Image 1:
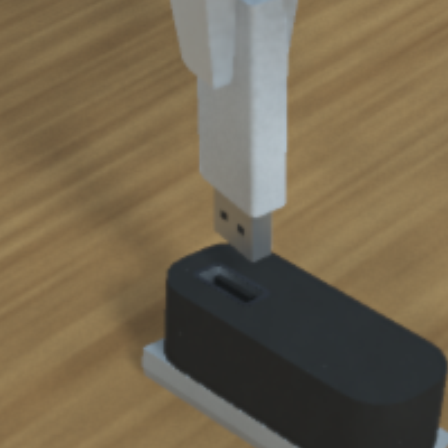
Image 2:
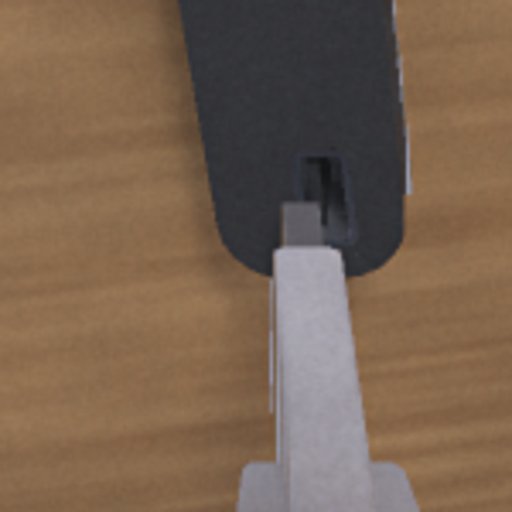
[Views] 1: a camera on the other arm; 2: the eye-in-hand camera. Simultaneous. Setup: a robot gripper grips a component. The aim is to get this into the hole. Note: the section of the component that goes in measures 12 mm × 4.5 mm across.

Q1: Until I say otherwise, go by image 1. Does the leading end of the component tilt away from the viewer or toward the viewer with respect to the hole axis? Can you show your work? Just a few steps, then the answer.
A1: If it were straight, the component would be seen about 59° from end-on
It's seen about 51° from end-on
Its back end leans 59 - 51 = 8° toward the viewer, so its leading end points away from the viewer
So: away

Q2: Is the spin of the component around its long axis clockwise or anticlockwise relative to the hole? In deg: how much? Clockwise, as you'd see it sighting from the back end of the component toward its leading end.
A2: clockwise, 8°

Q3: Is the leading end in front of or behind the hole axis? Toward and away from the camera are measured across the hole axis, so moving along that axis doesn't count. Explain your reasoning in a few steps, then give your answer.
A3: Image 1: leading end at (242, 242), hole at (231, 283)
Image 2: leading end at (298, 244), hole at (324, 199)
Let g be the gap along the axis, d the offset away from image 1's camera, and s the offset to the right in image 1
s ≈ 1.5 mm
In image 1 it looks 7.7 mm out along the axis: 0.84 g + 0.54 d = 7.7
In image 2 it looks -2.6 mm across the axis (right is positive): -0.59 d - 0.81 s = -2.6
Solving: g = 7.7 mm, d = 2.3 mm
So: behind
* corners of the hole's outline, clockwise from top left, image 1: (197, 274), (218, 265), (266, 293), (245, 303)
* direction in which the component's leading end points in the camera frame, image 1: [-0.11, 0.78, 0.62]
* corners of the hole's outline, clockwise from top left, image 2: (297, 157), (340, 156), (350, 239), (309, 240)
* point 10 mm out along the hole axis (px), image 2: (319, 252)
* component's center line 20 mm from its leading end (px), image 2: (309, 358)
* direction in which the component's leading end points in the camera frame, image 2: [0.00, -0.38, 0.92]
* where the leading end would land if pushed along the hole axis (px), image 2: (302, 203)
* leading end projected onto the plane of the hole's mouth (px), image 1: (240, 277)

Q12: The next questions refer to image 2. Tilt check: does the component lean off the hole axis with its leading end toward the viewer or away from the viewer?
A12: away
